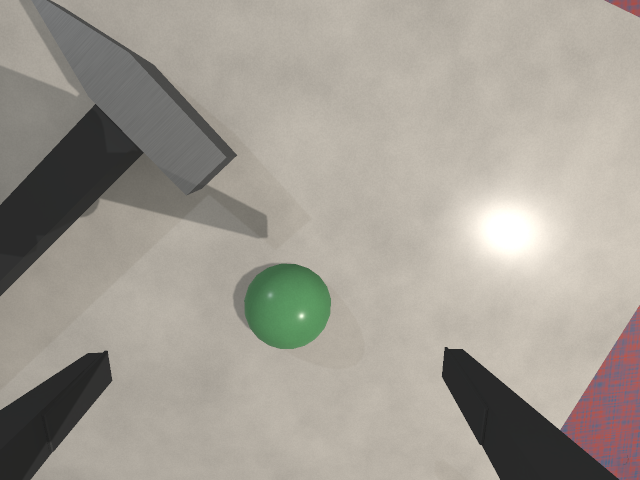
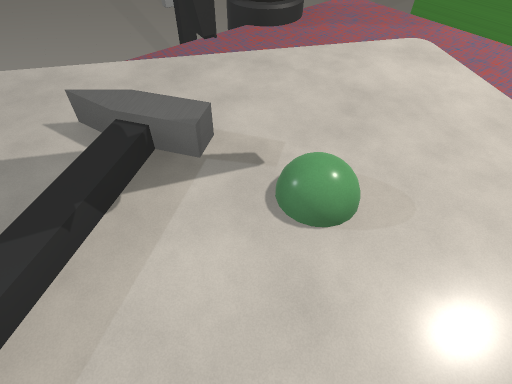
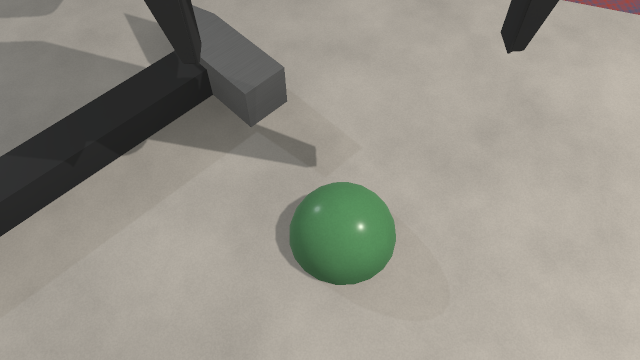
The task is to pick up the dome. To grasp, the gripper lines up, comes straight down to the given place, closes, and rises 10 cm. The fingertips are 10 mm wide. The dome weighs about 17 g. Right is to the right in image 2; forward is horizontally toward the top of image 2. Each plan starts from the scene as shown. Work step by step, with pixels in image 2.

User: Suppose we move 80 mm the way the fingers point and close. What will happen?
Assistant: Open fingertips: [223, 189] and [360, 129]
Their height above the table: 11 mm
Way in: clear.
The fingers overlap it by 6 mm from their tips.
They meet a corner or a slope.
That's too steep for friction to hold.
Answer: It slips out as the fingers close.

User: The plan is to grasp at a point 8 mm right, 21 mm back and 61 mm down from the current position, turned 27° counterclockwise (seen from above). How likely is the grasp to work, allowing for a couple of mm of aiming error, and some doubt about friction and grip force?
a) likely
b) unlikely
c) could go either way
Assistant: Open fingertips: [275, 222] and [355, 107]
Their height above the table: 30 mm
Way in: clear.
Between the pads: nothing. They close 6 mm short of it.
Answer: b
